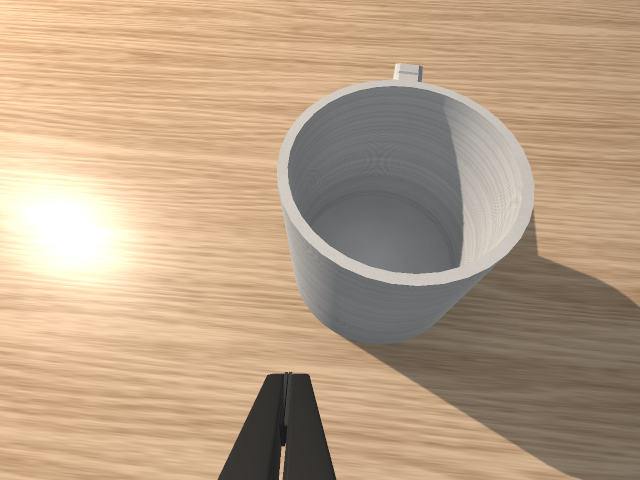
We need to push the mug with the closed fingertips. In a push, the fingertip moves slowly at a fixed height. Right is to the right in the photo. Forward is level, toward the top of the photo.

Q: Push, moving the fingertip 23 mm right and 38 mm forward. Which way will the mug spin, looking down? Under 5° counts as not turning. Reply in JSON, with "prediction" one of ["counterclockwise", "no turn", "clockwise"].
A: {"prediction": "no turn"}

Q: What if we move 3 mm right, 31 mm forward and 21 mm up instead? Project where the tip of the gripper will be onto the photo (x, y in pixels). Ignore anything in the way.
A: [297, 256]

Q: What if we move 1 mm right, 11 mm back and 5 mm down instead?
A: [291, 424]
